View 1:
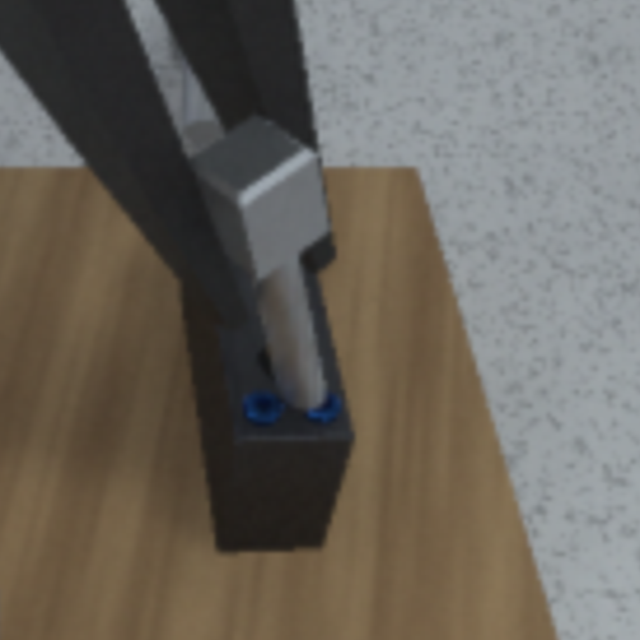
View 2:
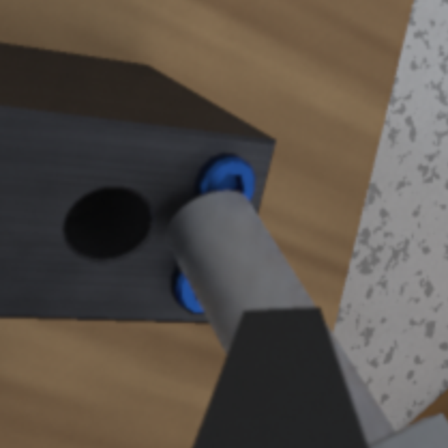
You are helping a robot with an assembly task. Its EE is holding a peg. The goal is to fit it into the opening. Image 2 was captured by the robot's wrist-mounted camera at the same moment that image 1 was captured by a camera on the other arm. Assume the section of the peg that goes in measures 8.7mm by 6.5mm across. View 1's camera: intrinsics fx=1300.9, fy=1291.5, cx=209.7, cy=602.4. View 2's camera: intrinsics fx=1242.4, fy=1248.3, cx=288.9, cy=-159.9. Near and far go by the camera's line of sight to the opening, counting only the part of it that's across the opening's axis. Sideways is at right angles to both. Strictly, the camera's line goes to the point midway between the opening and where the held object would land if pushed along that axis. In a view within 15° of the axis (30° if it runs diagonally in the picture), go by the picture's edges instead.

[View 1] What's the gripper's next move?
Tilt the peg's back end 16.4 deg to the right and 4.8 deg away from the viewer, pivoting on its leading end. Twist it 30.0 deg clockwise, as seen from its back end. Shift the peg 4.4 mm to the left and 7.9 mm away from the viewer. Then slide it straight in.
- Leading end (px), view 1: [302, 390]
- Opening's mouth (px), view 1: [280, 359]
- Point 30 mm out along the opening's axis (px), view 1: [309, 215]
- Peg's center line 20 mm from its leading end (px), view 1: [282, 301]
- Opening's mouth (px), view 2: [110, 224]
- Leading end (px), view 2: [208, 221]
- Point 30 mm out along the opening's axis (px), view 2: [272, 370]
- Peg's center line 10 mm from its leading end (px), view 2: [249, 291]
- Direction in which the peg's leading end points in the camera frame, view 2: [-0.42, -0.37, 0.83]
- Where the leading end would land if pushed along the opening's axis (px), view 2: [196, 212]
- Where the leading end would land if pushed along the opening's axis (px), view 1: [299, 401]
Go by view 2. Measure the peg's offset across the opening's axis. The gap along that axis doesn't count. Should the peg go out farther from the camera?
No
